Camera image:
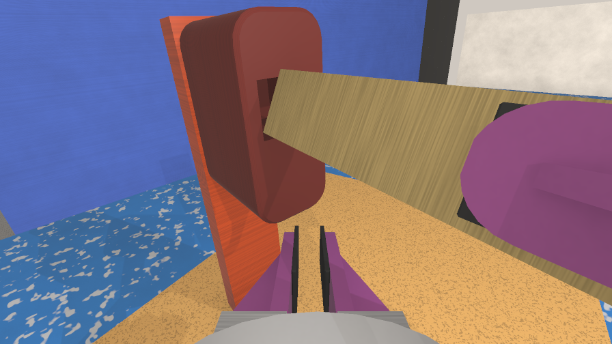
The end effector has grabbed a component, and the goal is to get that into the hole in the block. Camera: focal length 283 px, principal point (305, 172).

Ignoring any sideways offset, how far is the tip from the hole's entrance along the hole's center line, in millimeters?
7.8 mm
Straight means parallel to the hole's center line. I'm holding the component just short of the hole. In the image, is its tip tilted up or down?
Up
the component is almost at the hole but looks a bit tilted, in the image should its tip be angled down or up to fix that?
its tip should be angled down.
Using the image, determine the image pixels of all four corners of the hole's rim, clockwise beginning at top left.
(256, 80), (306, 72), (309, 128), (264, 141)
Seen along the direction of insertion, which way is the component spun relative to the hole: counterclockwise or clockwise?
It's spun clockwise.
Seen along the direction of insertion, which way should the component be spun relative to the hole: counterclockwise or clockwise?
It should be spun counterclockwise.
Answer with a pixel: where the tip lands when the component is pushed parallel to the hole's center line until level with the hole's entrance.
(285, 106)
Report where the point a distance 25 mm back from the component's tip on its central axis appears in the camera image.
(340, 122)
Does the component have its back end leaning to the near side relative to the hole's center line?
yes
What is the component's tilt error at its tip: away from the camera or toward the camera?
The tip is off by 5° away from the camera.
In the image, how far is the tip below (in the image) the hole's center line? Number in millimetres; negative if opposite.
0.0
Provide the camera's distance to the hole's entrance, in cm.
11.5 cm
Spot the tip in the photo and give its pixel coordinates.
(297, 109)
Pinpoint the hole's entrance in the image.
(285, 106)
